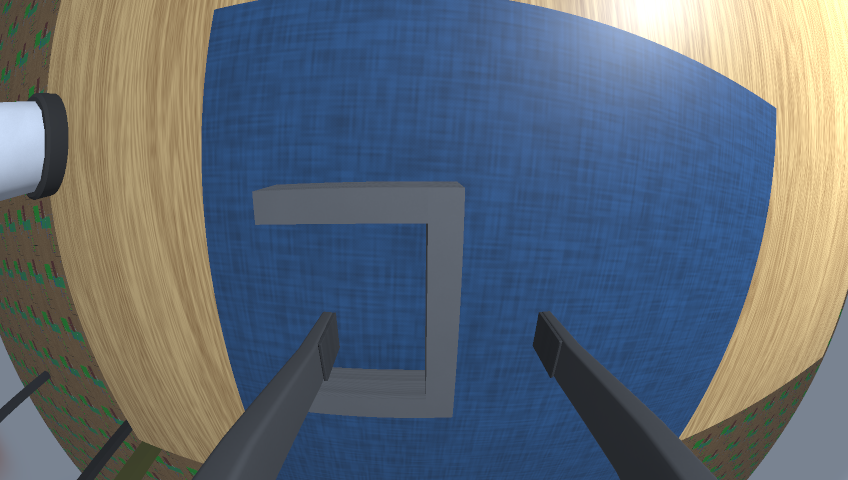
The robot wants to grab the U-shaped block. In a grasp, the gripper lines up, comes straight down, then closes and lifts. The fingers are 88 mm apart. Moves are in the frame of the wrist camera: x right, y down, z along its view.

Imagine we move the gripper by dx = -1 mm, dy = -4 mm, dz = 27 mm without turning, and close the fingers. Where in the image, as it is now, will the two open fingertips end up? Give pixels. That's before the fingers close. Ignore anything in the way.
(349, 309) and (517, 309)

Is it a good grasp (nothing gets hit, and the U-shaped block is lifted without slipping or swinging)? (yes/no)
yes

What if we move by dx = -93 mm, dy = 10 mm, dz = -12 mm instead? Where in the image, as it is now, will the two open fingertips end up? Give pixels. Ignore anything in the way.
(166, 337) and (323, 359)
